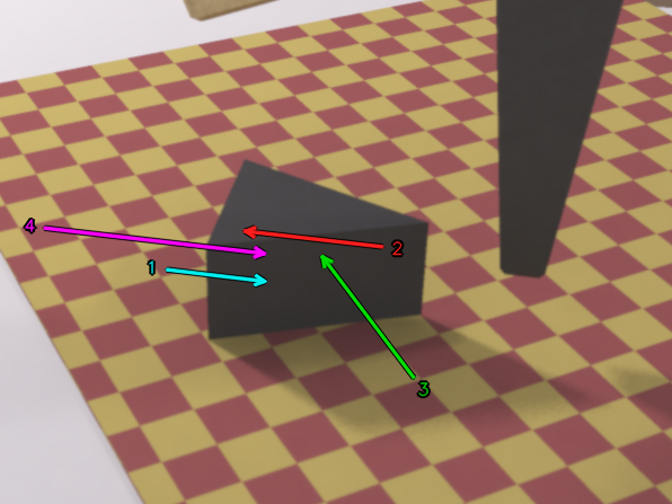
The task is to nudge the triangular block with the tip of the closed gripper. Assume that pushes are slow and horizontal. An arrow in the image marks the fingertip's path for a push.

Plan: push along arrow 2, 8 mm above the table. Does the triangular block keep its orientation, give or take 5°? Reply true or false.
false
